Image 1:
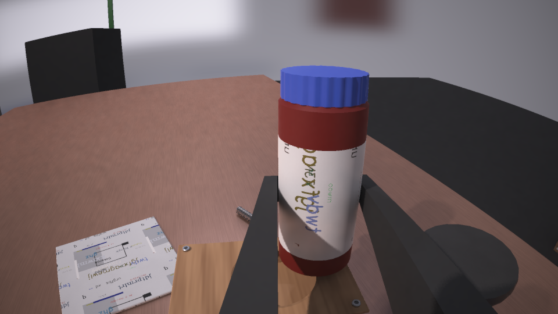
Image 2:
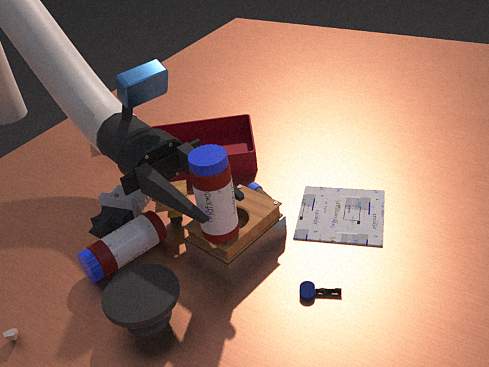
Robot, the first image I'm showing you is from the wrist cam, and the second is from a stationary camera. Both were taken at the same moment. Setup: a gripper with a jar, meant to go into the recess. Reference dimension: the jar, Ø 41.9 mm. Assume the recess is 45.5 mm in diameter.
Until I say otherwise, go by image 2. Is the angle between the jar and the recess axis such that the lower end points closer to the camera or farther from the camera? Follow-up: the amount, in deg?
0°
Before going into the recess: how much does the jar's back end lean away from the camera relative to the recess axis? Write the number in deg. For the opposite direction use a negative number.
0
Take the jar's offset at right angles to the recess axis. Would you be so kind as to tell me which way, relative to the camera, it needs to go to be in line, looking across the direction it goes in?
Away from the camera
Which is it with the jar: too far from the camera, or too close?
Too close to the camera, 23.6 mm.
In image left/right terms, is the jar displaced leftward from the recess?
Yes
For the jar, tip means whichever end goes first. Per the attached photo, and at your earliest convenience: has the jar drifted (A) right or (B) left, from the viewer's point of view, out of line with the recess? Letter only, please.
B
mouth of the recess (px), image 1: (275, 274)
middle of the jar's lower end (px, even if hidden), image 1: (314, 254)
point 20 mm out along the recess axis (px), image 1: (274, 247)
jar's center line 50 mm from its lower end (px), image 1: (320, 178)
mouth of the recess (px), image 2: (229, 218)
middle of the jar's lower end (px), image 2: (221, 231)
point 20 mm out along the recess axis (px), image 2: (227, 205)
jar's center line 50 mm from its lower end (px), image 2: (214, 196)
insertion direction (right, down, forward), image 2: [0.11, 0.80, 0.59]
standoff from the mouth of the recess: 2.7 mm
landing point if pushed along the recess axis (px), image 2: (221, 233)
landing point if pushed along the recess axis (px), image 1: (314, 257)
